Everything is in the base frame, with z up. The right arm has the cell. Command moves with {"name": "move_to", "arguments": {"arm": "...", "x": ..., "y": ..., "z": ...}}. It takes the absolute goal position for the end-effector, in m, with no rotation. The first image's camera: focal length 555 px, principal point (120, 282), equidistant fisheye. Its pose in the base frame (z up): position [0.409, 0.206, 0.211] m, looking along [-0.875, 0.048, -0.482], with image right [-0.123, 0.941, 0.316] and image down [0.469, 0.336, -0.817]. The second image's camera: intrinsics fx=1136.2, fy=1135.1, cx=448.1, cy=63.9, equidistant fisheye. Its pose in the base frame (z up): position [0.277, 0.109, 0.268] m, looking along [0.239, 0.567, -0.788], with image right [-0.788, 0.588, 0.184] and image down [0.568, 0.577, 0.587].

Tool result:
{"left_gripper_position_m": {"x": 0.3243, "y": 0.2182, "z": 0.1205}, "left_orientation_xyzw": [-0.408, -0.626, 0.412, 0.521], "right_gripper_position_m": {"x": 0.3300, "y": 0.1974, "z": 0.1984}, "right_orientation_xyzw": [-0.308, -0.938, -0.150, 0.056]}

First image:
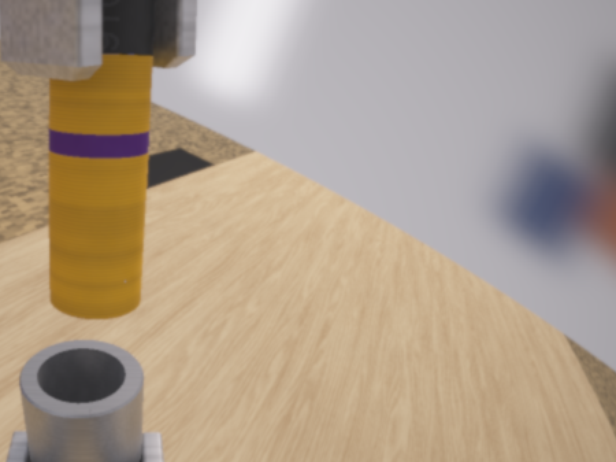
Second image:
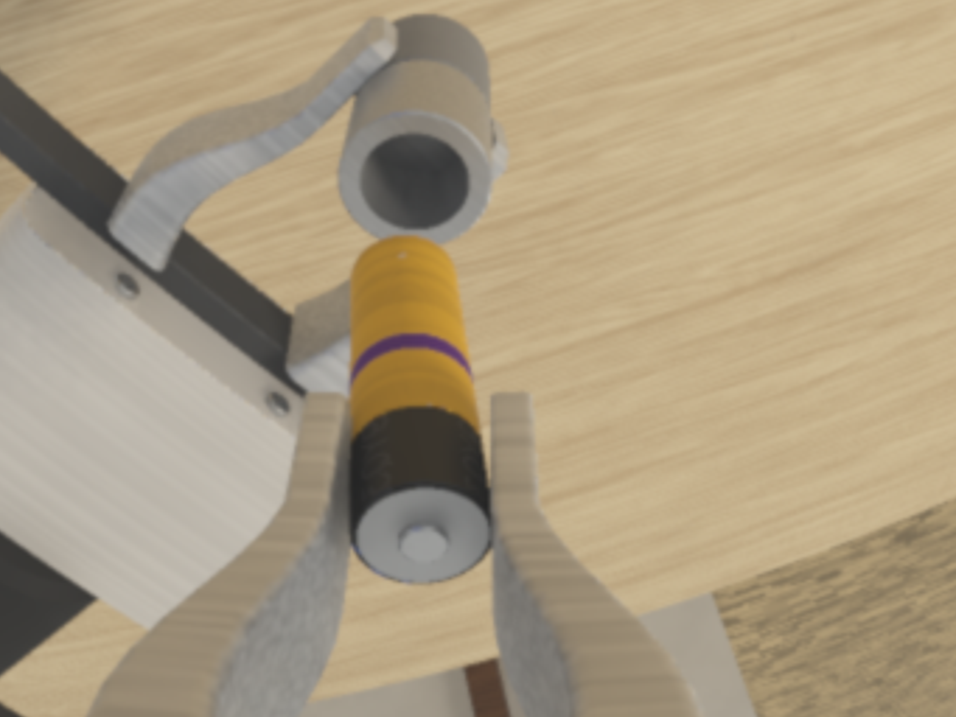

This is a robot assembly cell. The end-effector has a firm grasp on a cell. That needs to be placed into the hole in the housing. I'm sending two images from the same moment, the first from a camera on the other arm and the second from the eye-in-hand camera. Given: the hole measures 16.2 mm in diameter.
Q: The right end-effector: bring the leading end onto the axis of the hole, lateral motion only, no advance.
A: {"name": "move_to", "arguments": {"arm": "right", "x": 0.3262, "y": 0.1939, "z": 0.1973}}
